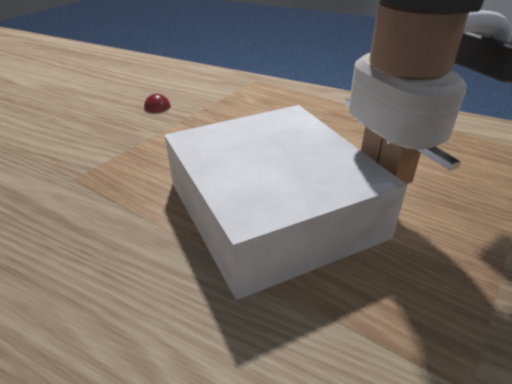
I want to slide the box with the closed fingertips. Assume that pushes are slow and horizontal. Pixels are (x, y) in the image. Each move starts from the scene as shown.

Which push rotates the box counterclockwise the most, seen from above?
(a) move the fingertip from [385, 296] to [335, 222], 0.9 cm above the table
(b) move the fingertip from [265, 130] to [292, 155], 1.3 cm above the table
(a)
